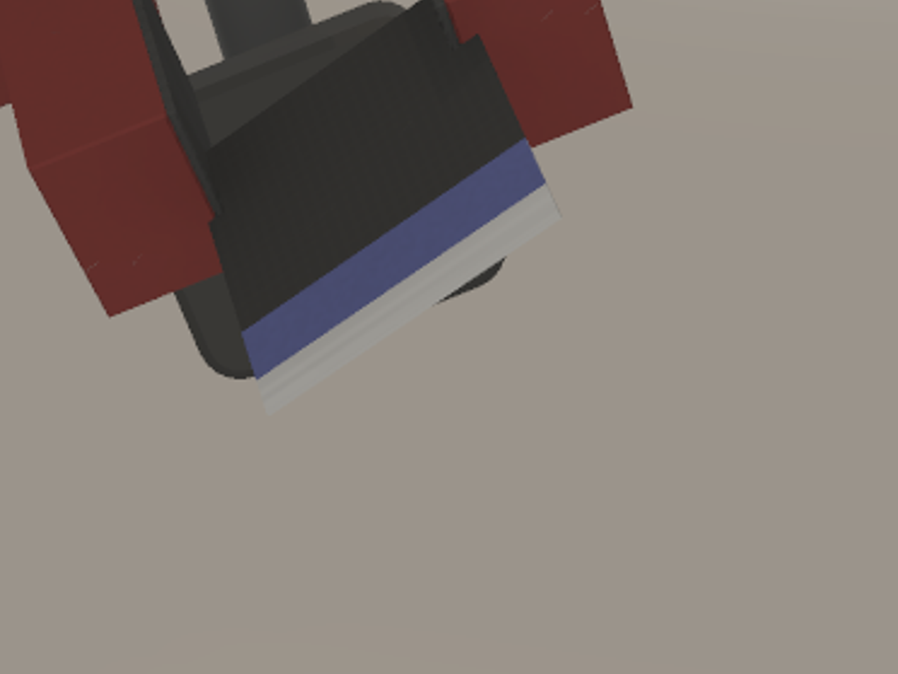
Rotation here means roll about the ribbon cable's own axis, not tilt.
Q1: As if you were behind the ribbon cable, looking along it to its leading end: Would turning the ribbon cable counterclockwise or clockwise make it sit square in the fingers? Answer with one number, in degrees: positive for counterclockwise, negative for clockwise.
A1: +16.6
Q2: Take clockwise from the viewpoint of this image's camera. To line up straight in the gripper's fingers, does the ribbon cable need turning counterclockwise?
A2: No
